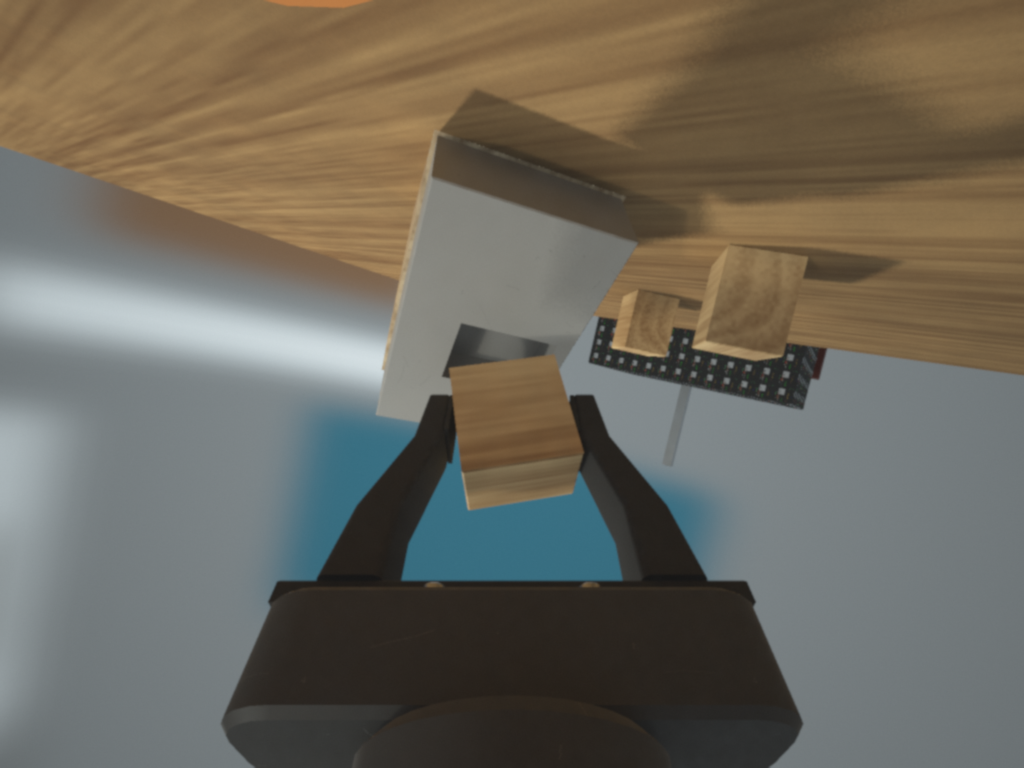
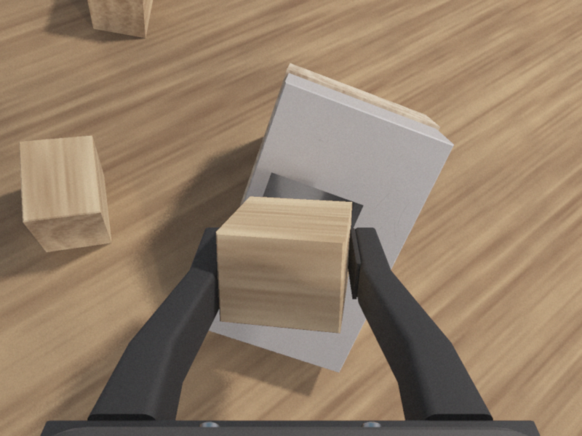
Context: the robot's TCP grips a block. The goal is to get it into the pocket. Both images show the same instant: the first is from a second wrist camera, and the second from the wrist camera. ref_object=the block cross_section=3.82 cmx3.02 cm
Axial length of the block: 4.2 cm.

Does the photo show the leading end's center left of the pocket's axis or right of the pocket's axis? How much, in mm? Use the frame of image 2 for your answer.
left, 1.5 mm

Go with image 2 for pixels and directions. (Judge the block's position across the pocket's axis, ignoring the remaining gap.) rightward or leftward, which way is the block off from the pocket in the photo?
leftward

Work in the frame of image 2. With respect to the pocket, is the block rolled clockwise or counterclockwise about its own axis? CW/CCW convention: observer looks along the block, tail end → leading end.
counterclockwise

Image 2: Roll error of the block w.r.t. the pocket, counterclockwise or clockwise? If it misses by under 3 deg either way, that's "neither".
counterclockwise

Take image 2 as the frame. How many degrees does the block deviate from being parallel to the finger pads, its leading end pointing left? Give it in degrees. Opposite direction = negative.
-10

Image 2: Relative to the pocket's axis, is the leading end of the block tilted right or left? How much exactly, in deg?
right, 8 deg

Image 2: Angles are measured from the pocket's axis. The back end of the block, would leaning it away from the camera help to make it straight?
Yes
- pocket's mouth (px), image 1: (497, 361)
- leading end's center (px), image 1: (502, 385)
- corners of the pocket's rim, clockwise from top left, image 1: (461, 323), (557, 345), (528, 394), (441, 376)
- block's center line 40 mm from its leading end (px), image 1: (521, 480)
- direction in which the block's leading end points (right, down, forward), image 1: [-0.17, -0.79, 0.59]
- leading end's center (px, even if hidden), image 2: (299, 237)
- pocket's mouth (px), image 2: (304, 222)
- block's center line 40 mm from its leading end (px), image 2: (279, 281)
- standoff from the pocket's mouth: 13.1 mm
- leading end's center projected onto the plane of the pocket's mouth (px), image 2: (300, 223)
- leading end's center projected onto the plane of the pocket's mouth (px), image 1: (501, 360)

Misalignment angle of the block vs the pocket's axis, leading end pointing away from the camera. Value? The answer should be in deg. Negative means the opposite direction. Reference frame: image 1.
-4

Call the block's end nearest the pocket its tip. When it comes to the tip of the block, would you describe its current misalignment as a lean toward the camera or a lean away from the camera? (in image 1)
Toward

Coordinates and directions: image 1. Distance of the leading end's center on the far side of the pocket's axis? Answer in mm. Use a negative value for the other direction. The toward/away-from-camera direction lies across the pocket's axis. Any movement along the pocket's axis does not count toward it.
-0.5
